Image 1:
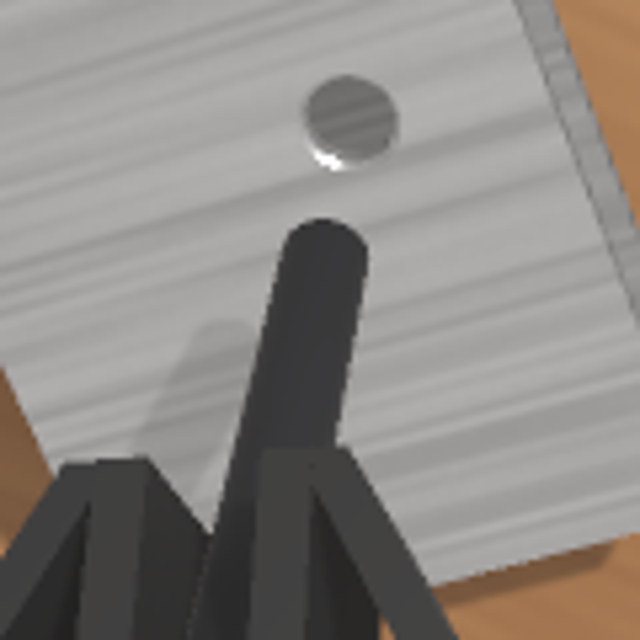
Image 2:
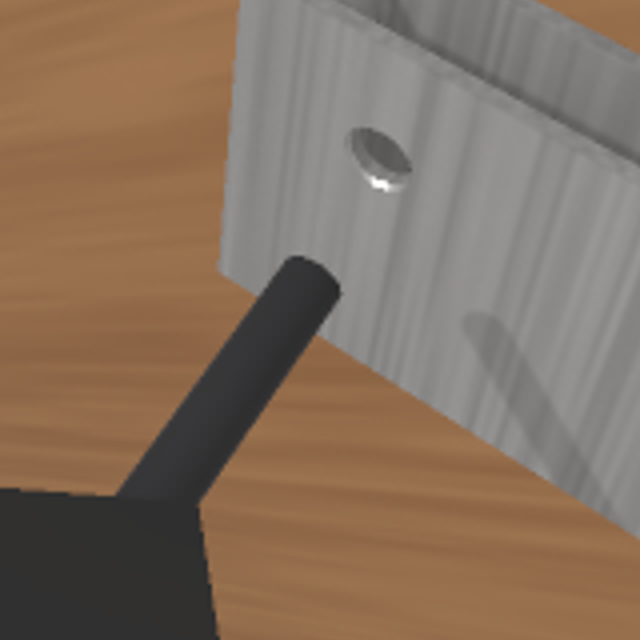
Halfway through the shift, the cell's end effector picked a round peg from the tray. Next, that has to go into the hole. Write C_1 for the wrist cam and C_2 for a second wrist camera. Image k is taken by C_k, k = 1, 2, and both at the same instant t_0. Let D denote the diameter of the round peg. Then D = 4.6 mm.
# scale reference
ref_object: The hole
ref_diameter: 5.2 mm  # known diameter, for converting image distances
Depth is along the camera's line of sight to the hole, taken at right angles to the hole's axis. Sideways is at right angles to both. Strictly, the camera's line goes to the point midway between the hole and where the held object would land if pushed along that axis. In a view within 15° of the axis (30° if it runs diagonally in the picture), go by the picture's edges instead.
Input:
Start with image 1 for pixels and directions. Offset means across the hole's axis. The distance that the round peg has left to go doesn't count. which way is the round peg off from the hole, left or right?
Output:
right
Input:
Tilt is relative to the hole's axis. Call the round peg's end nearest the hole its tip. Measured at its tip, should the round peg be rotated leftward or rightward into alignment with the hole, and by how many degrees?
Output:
Rightward, 3.1°
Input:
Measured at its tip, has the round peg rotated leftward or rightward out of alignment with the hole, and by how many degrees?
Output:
Leftward, 3.1°
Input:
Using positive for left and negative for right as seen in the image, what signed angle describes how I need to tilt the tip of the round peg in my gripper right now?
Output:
-3.1°
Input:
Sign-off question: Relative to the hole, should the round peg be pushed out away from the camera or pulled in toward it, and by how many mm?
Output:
In toward the camera, 1.9 mm
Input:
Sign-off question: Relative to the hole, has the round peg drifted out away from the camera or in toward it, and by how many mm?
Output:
Out away from the camera, 1.9 mm
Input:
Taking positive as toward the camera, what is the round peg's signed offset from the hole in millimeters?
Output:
-1.9 mm
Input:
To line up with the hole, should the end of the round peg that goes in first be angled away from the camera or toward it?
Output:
away
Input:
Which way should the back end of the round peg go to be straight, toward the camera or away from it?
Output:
Toward the camera, by 4.2°.
